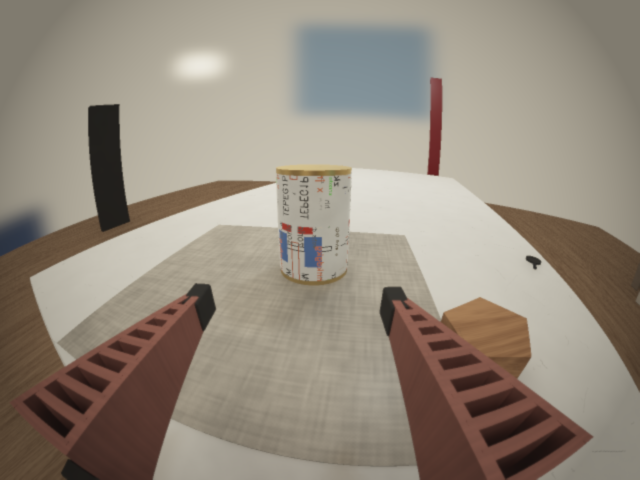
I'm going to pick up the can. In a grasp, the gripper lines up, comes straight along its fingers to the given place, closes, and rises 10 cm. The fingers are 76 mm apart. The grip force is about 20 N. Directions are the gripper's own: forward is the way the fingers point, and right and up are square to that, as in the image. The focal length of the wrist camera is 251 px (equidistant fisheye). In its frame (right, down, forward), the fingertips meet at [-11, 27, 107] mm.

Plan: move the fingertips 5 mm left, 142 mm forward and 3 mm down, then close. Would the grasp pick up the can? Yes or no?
No
